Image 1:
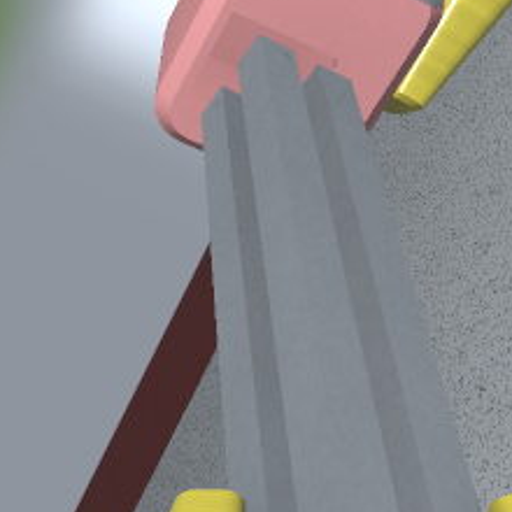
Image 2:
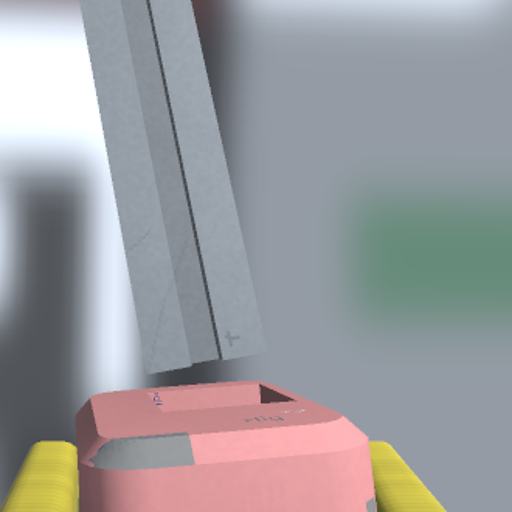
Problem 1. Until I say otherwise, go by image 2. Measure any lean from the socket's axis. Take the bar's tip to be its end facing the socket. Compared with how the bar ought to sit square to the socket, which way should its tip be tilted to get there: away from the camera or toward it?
Away from the camera
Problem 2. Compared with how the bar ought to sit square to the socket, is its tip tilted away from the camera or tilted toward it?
Toward it
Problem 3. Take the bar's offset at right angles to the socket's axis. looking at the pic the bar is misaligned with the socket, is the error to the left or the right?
to the left
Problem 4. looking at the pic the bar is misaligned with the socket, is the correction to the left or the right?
to the right
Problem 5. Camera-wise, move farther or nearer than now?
Farther
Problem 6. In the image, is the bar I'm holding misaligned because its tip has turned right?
Yes
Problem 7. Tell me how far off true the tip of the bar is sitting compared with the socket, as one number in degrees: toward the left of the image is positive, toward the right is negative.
-7°
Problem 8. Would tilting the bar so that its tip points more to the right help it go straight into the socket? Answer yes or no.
no
